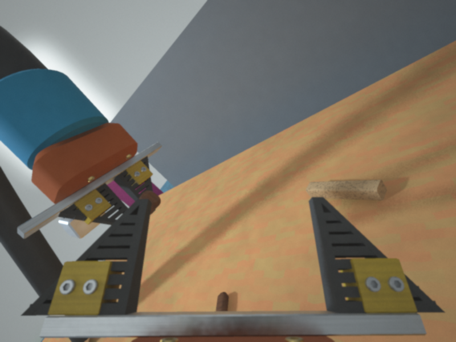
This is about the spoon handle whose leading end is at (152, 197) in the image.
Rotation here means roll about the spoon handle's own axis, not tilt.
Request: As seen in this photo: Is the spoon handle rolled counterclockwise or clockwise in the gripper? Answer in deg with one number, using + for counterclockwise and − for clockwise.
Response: 9
